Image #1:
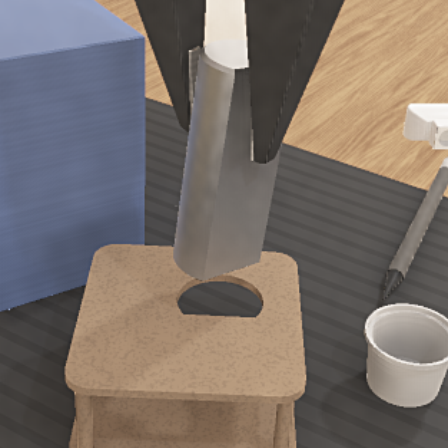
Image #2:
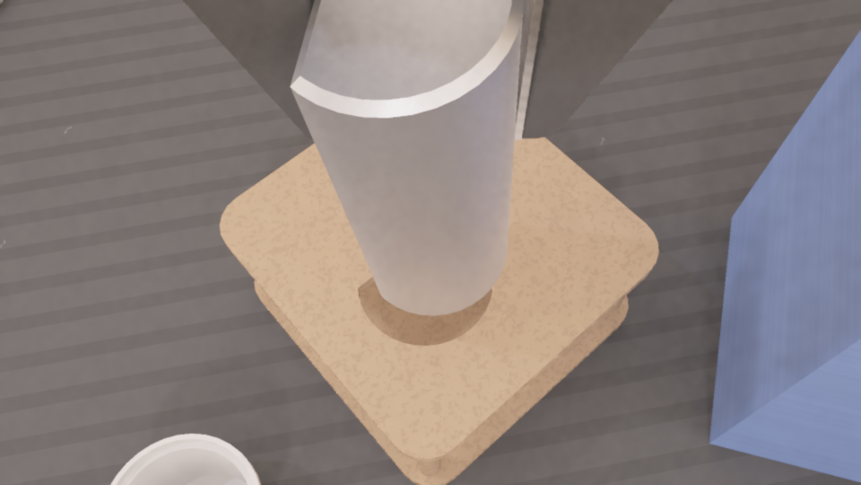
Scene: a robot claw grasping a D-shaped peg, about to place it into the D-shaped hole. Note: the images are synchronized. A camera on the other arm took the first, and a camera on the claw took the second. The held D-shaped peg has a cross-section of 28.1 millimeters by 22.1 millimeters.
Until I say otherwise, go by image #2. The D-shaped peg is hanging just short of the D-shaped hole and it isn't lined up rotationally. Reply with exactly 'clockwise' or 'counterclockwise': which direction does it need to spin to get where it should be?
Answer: clockwise
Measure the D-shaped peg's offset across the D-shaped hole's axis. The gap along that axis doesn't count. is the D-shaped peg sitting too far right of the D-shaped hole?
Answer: yes
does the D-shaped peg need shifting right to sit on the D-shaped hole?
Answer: no
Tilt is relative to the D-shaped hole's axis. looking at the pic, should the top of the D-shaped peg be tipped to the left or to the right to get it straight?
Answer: right
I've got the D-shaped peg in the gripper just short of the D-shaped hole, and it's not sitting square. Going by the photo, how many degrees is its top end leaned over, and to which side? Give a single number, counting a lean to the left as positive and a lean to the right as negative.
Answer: 3°
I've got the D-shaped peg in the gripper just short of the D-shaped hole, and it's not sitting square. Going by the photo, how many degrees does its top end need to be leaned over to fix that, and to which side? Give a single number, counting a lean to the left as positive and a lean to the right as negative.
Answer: -3°
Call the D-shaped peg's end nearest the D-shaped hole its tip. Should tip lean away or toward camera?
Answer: toward
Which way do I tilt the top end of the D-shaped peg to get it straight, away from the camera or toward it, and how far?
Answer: Away from the camera, 5 degrees
